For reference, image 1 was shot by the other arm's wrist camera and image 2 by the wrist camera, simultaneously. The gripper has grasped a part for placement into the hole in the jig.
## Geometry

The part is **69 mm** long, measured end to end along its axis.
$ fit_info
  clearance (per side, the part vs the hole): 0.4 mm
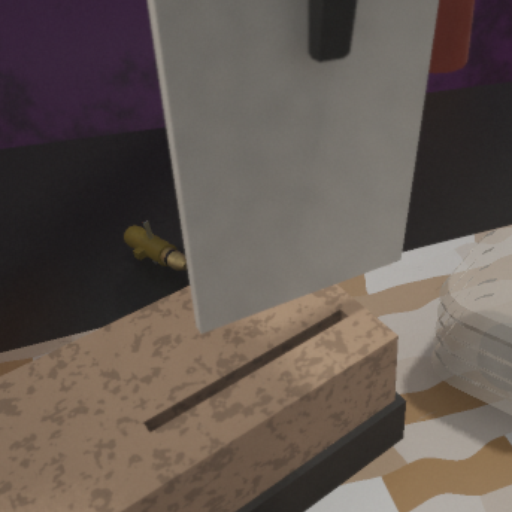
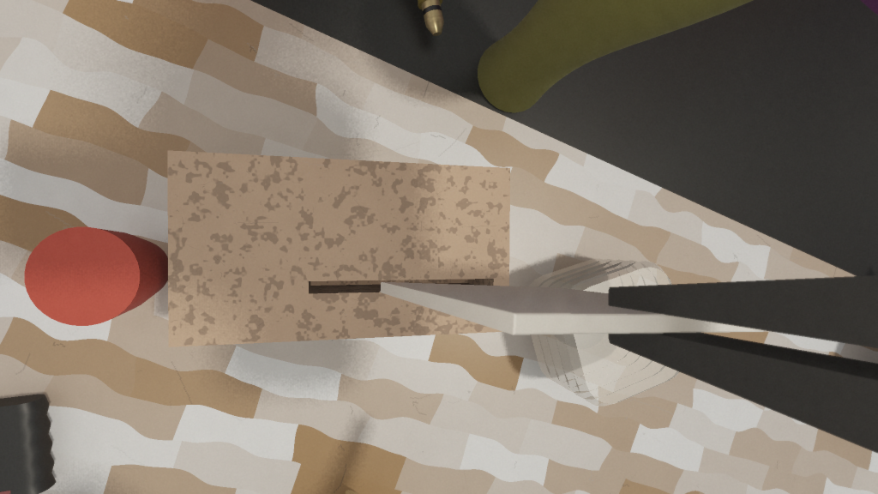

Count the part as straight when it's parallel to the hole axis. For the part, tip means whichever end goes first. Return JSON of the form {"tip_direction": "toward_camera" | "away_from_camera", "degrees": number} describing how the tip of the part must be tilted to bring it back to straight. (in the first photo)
{"tip_direction": "away_from_camera", "degrees": 4}
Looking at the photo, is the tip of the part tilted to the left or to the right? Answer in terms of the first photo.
To the left.
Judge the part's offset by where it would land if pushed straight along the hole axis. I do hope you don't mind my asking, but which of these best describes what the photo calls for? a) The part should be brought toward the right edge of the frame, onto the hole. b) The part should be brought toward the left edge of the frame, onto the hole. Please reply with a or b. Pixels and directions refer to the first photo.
b
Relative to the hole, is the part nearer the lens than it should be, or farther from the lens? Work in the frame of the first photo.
Farther
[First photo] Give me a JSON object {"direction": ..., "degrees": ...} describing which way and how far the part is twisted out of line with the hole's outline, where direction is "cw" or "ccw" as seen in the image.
{"direction": "cw", "degrees": 3}
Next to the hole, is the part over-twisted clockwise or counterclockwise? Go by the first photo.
clockwise
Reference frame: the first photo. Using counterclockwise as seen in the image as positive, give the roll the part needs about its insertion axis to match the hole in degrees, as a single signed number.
3
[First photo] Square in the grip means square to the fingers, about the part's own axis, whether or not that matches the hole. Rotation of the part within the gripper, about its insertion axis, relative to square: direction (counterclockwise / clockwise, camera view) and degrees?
clockwise, 3°
